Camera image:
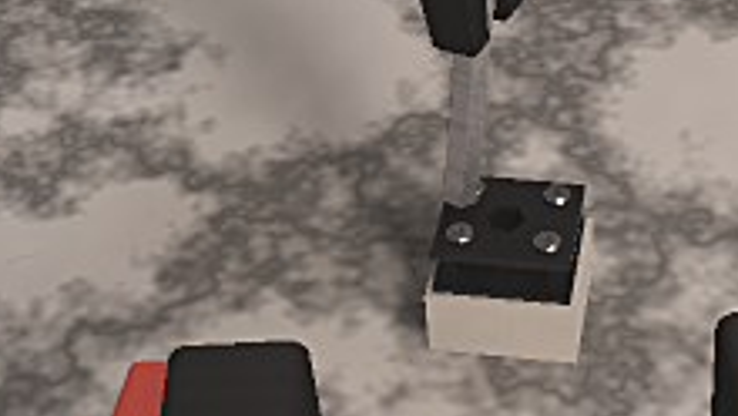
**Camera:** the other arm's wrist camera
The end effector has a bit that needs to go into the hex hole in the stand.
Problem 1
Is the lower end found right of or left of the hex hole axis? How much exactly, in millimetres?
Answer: 9 mm left
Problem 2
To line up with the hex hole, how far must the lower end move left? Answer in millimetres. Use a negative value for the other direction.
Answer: -9
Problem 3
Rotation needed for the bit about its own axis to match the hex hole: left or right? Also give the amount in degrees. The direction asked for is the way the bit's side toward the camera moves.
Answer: Unclear from this view: probably between 11.0 degrees right and 41.0 degrees right. A closer look or another angle would help.
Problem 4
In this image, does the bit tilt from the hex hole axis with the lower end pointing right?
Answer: no
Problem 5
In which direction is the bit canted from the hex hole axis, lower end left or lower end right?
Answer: left
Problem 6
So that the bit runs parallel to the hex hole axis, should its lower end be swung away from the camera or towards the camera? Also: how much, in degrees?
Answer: 1.4 degrees towards
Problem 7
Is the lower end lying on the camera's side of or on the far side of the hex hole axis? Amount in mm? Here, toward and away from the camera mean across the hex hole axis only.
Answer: 4 mm to the far side
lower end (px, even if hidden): [460, 196]
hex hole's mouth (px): [505, 218]
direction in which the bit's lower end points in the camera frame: [-0.15, 0.73, 0.67]
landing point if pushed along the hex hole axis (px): [461, 206]
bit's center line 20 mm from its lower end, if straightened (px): [456, 122]
